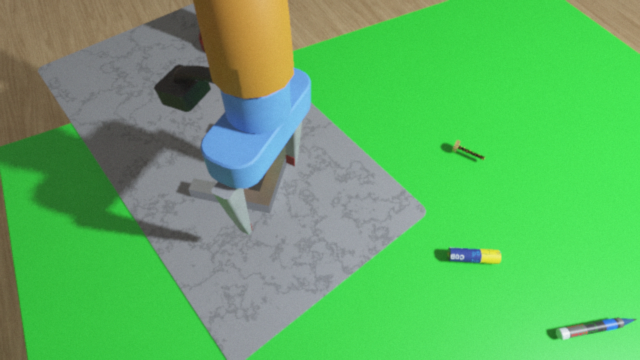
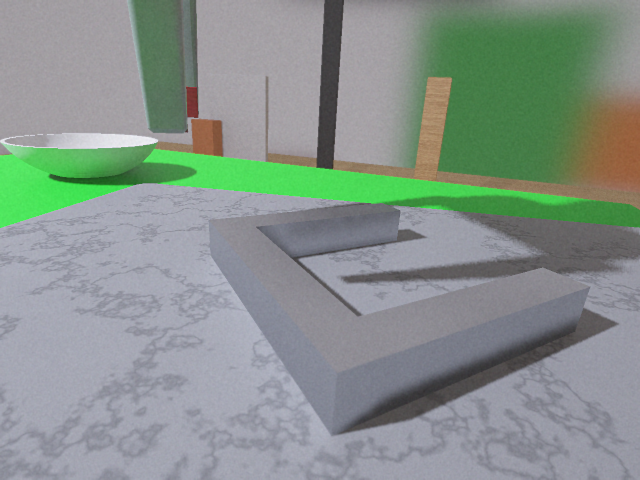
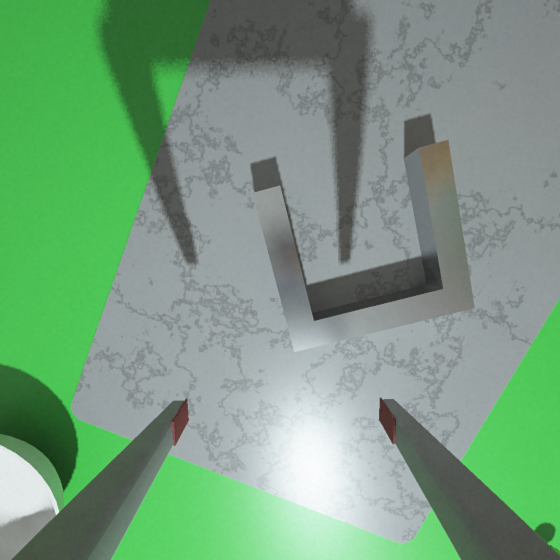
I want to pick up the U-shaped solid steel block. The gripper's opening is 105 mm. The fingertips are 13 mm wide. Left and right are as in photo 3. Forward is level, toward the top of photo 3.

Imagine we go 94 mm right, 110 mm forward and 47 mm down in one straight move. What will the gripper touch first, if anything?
Nothing
